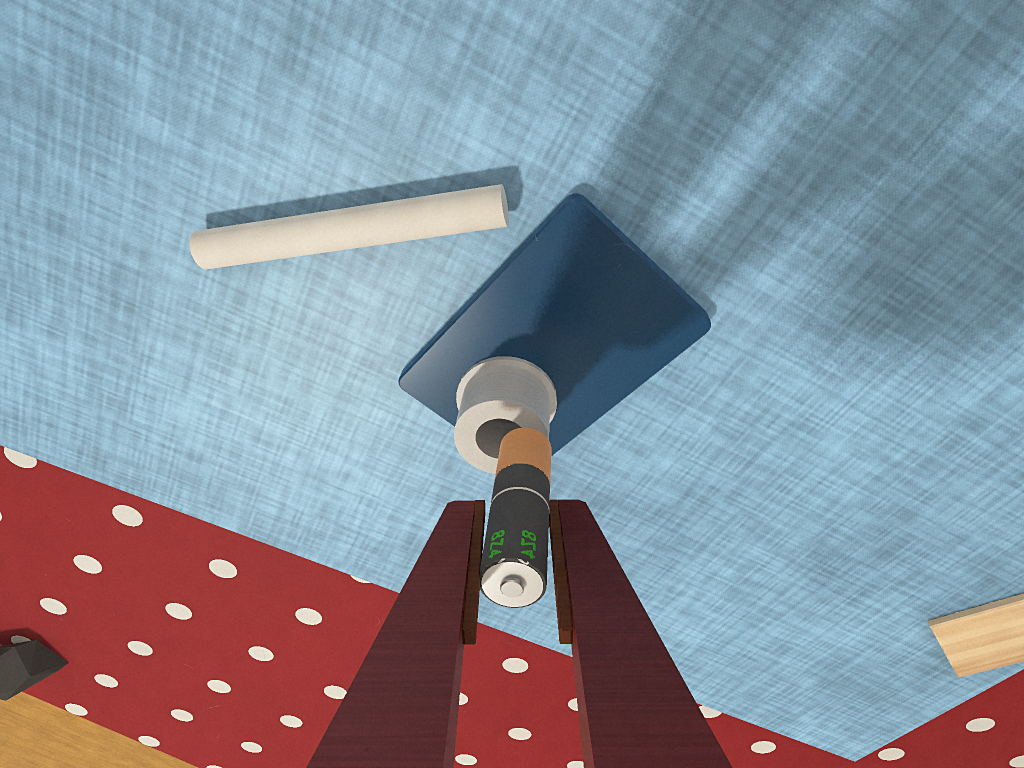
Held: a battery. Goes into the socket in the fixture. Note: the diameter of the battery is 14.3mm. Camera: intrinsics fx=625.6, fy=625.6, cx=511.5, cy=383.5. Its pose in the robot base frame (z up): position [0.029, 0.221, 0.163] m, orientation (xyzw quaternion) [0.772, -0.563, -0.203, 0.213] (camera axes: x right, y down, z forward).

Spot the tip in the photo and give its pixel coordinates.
[525, 448]

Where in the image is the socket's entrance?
[501, 439]

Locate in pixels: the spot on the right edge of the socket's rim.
[526, 442]

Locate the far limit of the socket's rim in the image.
[499, 458]

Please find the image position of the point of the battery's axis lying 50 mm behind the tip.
[512, 585]

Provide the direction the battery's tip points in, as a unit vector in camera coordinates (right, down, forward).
[0.08, -0.48, 0.88]

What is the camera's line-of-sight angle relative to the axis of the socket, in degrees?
39°

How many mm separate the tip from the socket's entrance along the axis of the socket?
3.6 mm

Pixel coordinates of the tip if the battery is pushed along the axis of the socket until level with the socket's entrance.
[526, 440]

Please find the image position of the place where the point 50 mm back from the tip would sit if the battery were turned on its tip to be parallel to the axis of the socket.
[512, 600]

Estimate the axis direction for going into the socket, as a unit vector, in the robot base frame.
[0.00, 0.00, -1.00]

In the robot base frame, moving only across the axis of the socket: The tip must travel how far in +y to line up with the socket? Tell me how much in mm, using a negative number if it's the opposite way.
+6.9

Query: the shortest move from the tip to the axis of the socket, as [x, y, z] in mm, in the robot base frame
[-2.1, 6.9, 0.0]

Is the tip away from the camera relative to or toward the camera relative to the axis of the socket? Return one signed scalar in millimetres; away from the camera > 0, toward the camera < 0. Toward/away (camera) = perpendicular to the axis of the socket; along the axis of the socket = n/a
-0.7

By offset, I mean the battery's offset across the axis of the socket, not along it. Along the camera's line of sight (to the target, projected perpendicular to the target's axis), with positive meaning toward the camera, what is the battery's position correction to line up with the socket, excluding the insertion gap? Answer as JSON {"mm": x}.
{"mm": -0.7}

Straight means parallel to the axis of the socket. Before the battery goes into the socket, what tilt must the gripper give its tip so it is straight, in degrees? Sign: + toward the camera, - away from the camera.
+5°

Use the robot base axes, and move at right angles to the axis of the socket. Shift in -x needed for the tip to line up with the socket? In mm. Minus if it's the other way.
+2.1
